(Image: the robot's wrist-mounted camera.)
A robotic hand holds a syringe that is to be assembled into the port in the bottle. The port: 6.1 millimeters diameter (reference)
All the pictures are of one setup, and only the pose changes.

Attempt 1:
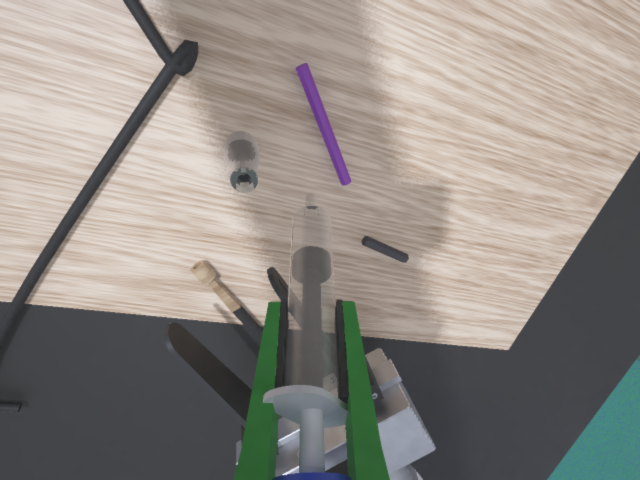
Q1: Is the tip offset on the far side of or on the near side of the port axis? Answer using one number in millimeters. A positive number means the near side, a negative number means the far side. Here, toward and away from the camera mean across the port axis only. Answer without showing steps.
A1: -6.8

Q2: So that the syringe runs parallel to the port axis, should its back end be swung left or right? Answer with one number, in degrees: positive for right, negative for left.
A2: 15

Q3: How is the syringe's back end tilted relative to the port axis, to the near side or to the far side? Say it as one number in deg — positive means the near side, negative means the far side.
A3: -17

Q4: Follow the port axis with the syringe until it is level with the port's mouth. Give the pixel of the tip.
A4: [300, 178]

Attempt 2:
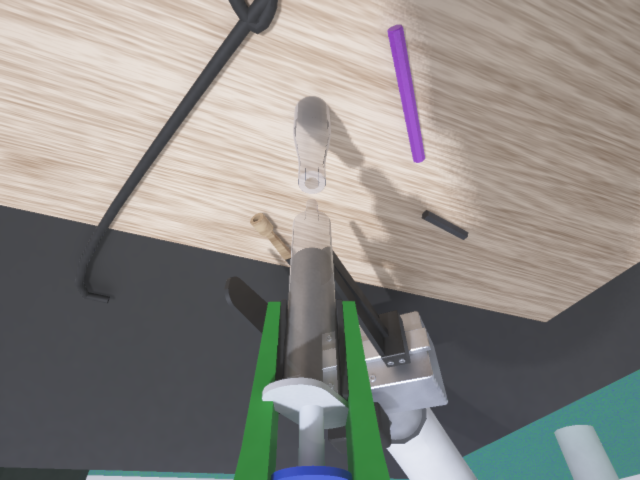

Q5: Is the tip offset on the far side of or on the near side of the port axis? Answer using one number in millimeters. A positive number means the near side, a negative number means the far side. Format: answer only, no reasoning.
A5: 0.0

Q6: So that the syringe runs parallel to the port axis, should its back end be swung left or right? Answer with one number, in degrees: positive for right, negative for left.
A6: 0

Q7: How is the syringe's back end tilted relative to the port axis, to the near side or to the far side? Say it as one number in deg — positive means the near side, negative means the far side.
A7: 2

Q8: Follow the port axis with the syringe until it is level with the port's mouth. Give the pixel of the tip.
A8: [311, 183]

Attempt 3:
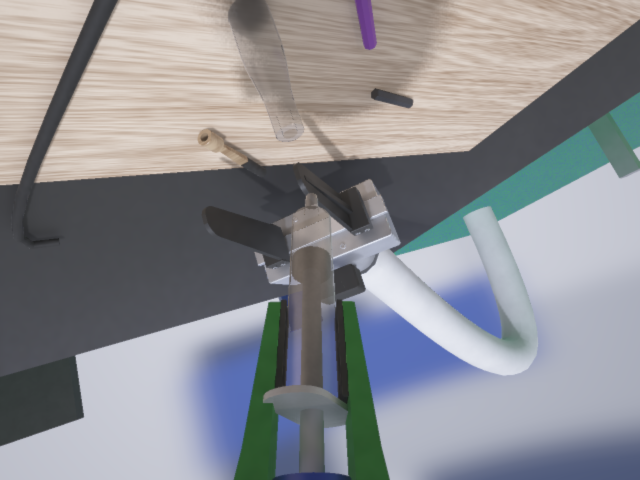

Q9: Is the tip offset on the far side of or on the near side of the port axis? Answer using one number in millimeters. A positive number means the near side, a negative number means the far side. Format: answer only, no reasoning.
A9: -2.3

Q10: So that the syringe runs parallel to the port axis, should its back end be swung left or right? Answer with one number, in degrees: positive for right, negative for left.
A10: 12

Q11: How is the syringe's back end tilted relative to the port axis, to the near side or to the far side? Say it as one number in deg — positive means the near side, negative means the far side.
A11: 30

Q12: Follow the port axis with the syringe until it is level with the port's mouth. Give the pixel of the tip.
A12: [290, 137]

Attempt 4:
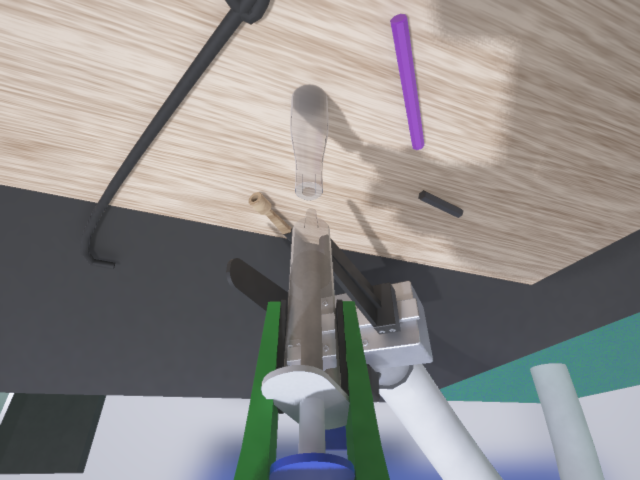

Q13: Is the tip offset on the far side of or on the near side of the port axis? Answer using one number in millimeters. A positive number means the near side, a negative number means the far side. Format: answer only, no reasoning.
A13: 1.3

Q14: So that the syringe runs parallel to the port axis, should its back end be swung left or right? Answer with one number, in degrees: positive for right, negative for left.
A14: 0

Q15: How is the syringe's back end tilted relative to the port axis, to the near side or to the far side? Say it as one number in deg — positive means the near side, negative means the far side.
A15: 18

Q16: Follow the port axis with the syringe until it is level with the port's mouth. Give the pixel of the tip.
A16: [311, 190]

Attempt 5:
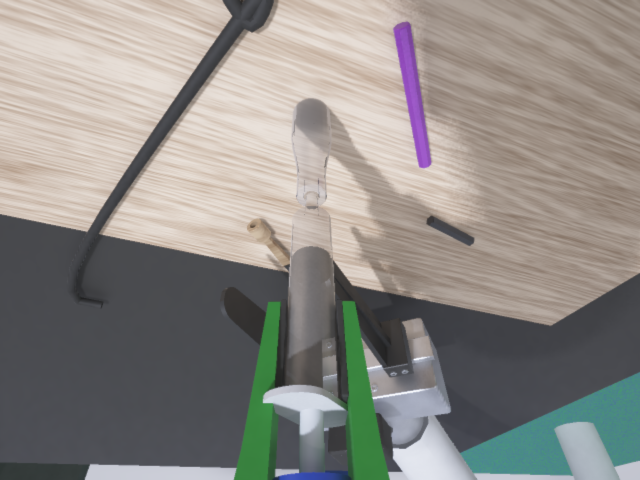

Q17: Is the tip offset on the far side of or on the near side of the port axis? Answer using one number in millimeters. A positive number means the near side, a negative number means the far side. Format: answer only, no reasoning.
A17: 0.0

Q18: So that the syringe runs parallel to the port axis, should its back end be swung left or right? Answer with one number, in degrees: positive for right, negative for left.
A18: 0

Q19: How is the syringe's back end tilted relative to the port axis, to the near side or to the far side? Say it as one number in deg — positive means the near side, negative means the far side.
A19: 0

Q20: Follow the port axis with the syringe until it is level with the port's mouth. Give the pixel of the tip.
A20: [311, 197]
